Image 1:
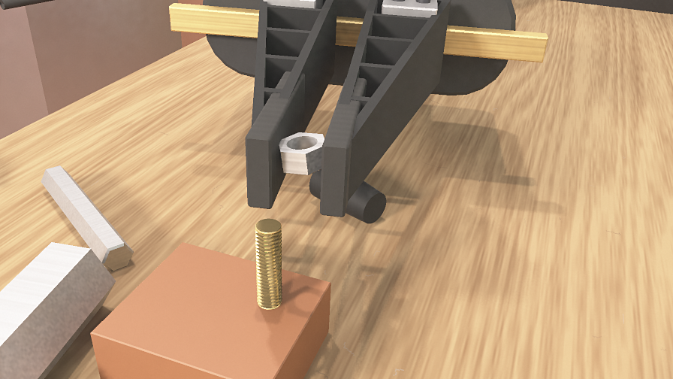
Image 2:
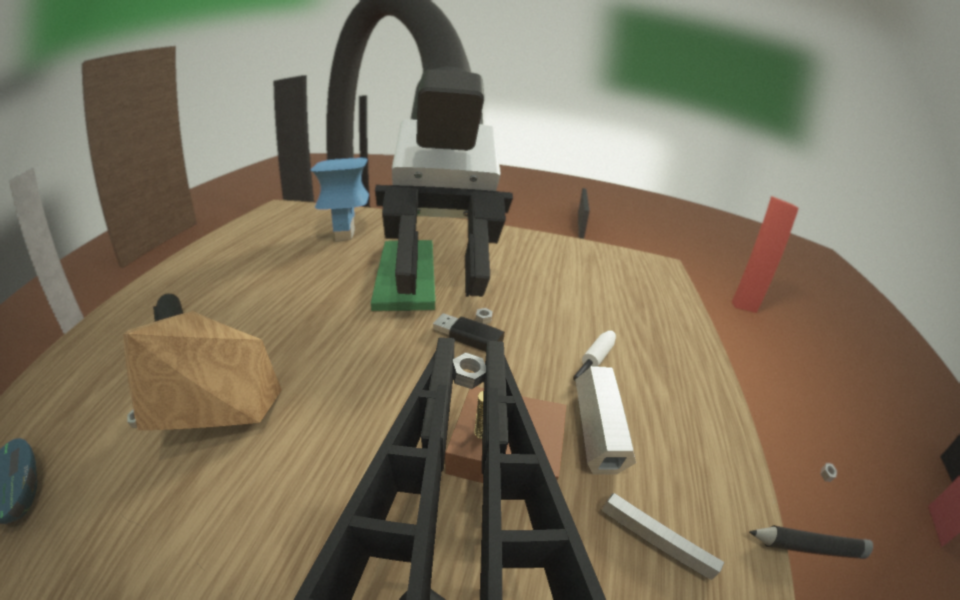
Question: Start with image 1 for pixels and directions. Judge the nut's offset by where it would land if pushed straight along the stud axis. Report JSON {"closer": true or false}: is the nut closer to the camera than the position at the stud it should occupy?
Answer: {"closer": false}
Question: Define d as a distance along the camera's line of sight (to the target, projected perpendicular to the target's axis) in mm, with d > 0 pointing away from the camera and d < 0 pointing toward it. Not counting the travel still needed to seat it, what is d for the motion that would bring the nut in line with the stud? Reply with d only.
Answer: -3.0
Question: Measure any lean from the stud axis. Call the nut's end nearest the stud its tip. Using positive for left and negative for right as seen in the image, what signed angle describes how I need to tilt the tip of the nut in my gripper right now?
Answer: 8°
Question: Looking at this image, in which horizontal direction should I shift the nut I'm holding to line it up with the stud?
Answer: To the left.
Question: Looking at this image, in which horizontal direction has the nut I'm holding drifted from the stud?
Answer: To the right.
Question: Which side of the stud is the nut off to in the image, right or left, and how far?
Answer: Right, 7.8 mm
